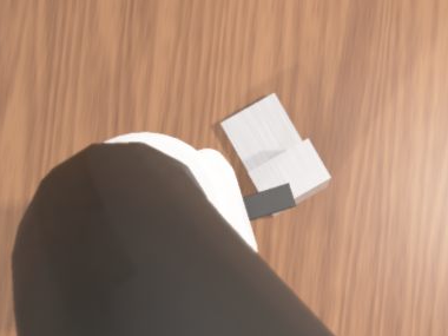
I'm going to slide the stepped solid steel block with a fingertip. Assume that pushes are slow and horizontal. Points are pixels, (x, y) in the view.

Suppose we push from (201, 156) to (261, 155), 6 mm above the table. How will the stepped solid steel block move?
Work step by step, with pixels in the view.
In the view, it goes mostly right.
The center of mass is at (283, 169).
The push's line passes above the center of mass.
Pushing right, above the center of mass, turns it clockwise.
Answer: It slides, and turns clockwise by about 25° (seen from above).
